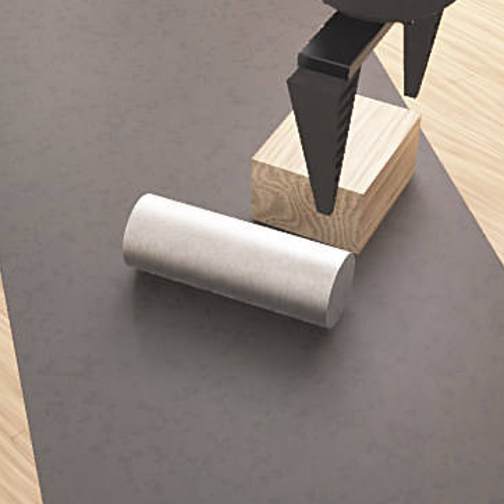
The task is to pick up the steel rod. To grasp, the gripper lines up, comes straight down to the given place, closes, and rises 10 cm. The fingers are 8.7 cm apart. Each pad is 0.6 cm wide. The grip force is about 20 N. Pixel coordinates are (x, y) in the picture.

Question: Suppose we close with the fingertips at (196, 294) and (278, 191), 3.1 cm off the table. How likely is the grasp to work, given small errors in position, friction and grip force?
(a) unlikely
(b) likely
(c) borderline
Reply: a
